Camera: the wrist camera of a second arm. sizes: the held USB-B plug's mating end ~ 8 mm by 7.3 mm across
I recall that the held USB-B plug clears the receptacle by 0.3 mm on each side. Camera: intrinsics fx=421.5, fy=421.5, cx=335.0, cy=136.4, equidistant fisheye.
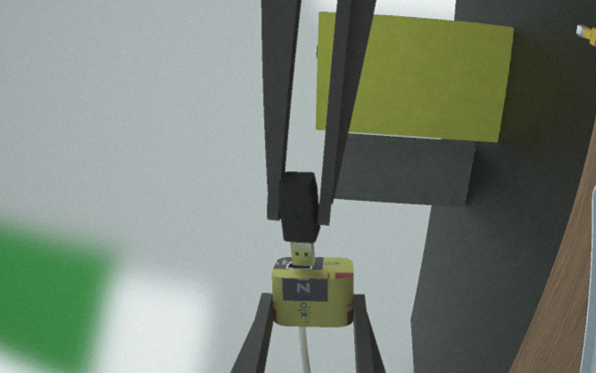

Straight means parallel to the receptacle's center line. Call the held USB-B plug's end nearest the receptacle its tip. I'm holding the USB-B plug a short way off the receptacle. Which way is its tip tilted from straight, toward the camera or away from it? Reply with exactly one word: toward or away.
away
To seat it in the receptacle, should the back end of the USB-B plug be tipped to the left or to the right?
right
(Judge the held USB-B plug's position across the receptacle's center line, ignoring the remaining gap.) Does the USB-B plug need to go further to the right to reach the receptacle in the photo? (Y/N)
N
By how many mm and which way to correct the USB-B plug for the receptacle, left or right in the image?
2 mm left
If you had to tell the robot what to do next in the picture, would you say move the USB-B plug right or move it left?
I'd say move it left.
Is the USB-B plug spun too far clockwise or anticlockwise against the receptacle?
clockwise
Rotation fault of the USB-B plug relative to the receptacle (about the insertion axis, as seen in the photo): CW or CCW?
CW
